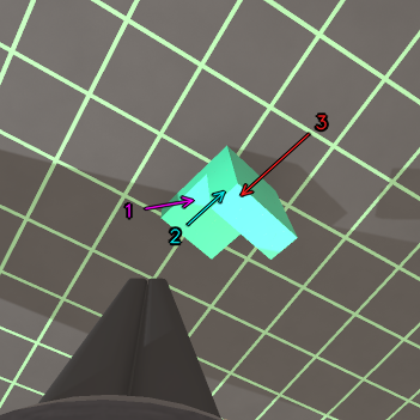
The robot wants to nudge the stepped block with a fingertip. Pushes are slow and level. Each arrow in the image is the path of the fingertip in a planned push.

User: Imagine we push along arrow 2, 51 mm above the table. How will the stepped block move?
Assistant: It slides, and turns clockwise by about 30° (seen from above).
